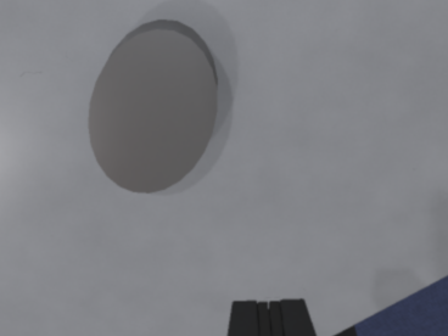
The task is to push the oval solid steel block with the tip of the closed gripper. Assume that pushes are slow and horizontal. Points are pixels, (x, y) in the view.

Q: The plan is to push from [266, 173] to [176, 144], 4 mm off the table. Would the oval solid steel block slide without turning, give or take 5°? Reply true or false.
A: false
